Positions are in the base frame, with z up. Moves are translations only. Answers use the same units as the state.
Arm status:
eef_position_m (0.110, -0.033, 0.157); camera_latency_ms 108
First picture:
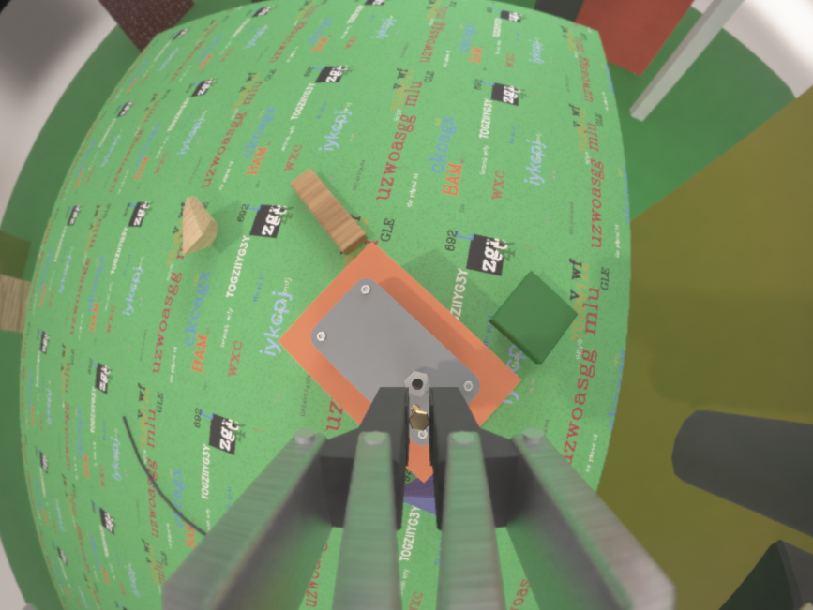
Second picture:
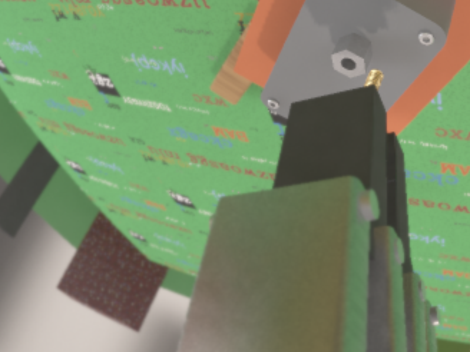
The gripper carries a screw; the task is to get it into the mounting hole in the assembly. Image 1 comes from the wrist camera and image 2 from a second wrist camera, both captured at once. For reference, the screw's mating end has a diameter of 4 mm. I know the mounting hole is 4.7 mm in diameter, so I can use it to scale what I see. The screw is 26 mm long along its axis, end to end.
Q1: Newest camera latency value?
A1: 108 ms

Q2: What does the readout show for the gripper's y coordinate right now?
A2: -0.033
